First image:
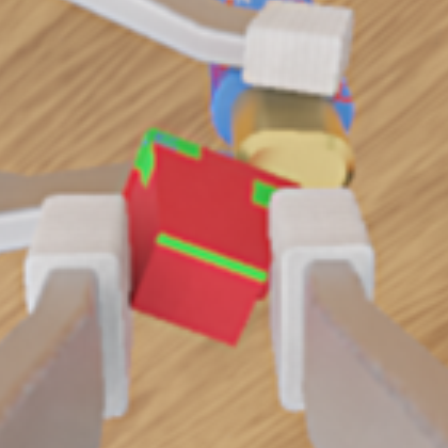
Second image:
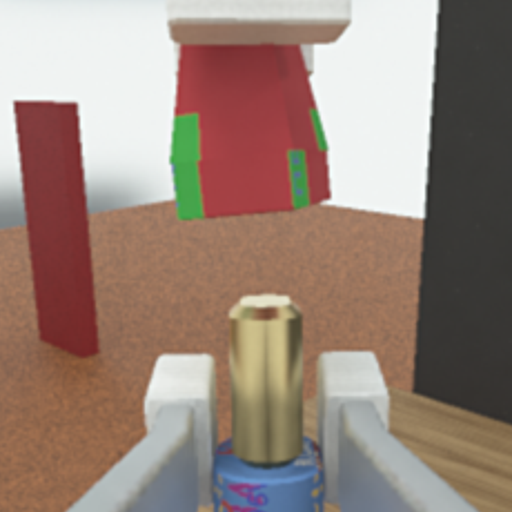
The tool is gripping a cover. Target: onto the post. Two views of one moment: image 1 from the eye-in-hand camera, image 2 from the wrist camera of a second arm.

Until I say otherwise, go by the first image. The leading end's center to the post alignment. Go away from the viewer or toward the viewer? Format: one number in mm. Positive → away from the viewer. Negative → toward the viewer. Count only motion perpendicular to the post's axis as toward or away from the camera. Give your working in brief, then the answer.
The first image: leading end at (206, 204), post at (296, 170)
The second image: leading end at (260, 209), post at (265, 300)
Let g be the gap along the axis, d the offset away from the first image's camera, and s the offset to the right in the first image
s ≈ -15.2 mm
In the first image it looks 2.2 mm out along the axis: 0.42 g + 0.9 d + 0.09 s = 2.2
In the second image it looks 14.2 mm out along the axis: 0.99 g + 0.02 d + 0.11 s = 14.2
Solving: g = 16.1 mm, d = -3.6 mm
Final answer: 3.6
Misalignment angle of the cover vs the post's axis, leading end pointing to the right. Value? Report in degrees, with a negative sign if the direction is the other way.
2
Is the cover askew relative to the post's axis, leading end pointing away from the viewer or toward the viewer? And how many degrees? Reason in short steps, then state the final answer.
If it were straight, the cover would be seen about 26° from end-on
It's seen about 21° from end-on
Its rear end leans 26 - 21 = 5° toward the viewer, so its leading end points away from the viewer
Final answer: 5° away
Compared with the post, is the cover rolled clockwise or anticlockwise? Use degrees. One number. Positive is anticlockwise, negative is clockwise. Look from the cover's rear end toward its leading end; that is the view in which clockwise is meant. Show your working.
Across its leading end, its midline runs from (128, 175) to (284, 233)
Matched to the post, that would run from (123, 198) to (289, 210)
So it's rolled about 17° clockwise
Final answer: -17
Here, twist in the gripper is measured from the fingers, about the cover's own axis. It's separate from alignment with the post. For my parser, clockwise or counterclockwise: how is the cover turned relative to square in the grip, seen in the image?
clockwise
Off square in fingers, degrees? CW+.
+22°
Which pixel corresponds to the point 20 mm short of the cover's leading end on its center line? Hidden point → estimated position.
(201, 256)
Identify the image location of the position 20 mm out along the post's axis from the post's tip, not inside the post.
(307, 223)
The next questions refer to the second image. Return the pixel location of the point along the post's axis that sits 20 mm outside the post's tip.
(263, 187)
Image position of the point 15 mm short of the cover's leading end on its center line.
(250, 110)
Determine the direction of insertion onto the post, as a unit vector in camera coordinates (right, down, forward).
[0.02, 0.99, 0.13]
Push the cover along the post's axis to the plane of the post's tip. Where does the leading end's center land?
(262, 312)
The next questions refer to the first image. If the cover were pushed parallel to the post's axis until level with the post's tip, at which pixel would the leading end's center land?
(205, 163)
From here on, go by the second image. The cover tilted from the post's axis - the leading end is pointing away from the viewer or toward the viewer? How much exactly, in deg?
3° away
